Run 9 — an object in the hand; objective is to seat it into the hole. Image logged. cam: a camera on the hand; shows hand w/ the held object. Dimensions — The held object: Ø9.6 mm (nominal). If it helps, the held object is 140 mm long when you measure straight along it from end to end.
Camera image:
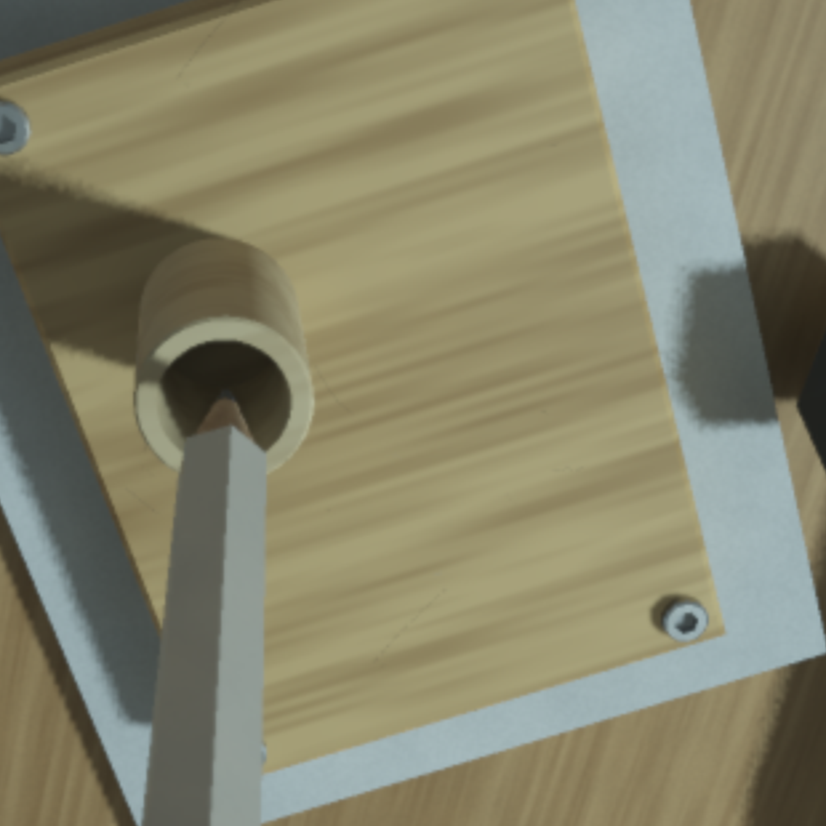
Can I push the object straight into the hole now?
No. Tilt the object's back end 3° right and 4° closer to the camera, pivoting on its leading end. Then slide it straight in.
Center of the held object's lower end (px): [226, 393]
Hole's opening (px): [224, 403]
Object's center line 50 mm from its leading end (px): [212, 626]
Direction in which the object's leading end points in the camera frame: [-0.06, -0.48, 0.87]
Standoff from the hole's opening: 1.4 mm
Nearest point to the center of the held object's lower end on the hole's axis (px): [224, 407]
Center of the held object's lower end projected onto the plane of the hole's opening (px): [226, 389]
